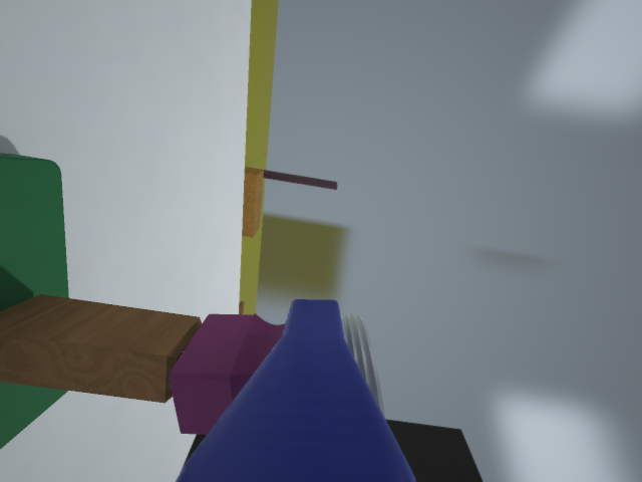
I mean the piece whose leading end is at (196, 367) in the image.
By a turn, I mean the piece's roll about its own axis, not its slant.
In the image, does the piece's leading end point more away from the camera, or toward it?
away

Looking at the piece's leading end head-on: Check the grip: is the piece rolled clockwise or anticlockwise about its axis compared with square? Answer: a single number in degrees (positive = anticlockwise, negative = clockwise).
-7
